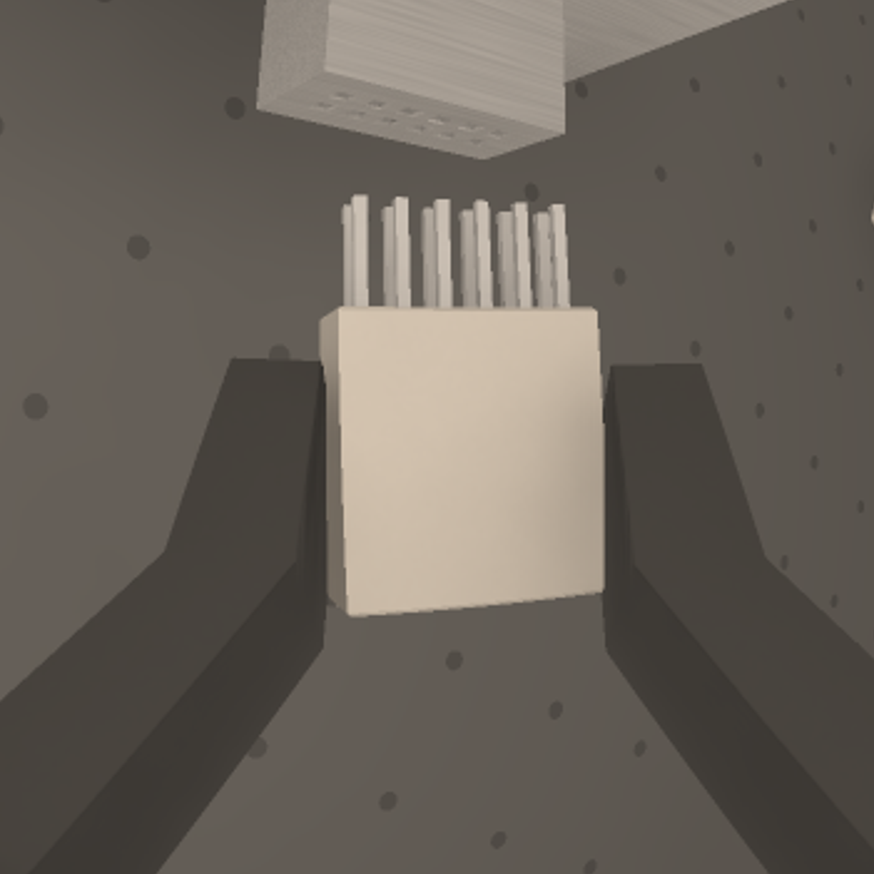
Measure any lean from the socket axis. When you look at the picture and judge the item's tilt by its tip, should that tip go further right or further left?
The tip should go further right.
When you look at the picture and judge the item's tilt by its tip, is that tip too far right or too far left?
The tip is too far left.
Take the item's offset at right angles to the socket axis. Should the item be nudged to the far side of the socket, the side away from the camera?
Yes
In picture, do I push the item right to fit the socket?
No
